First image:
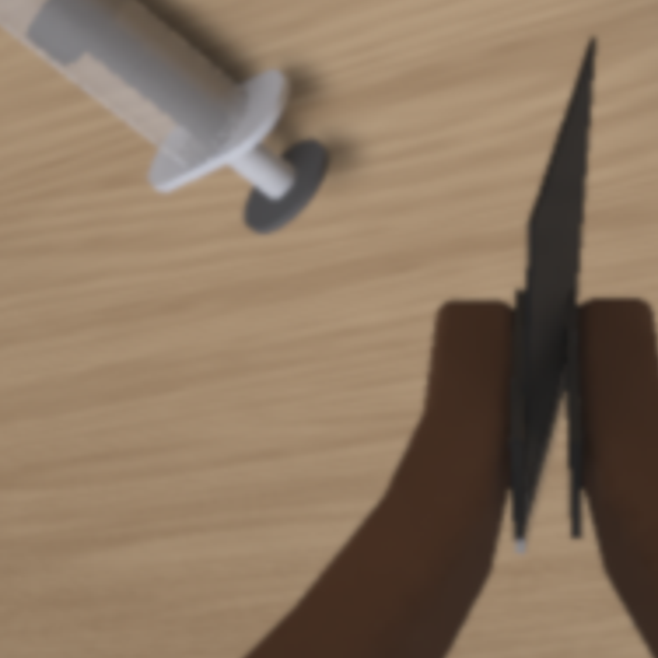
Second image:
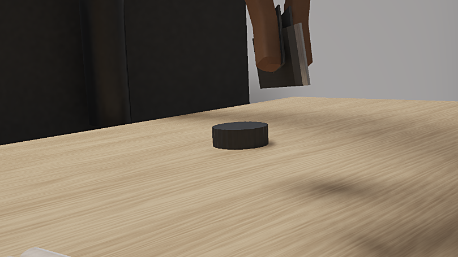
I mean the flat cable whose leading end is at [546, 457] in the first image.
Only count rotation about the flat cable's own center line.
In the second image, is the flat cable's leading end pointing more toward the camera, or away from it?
Toward
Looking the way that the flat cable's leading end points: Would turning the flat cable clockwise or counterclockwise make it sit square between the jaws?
Counterclockwise
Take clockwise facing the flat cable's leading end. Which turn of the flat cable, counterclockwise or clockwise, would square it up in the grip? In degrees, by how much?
Clockwise, 14°
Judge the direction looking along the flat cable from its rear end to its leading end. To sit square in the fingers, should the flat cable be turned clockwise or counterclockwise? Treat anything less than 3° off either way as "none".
Counterclockwise
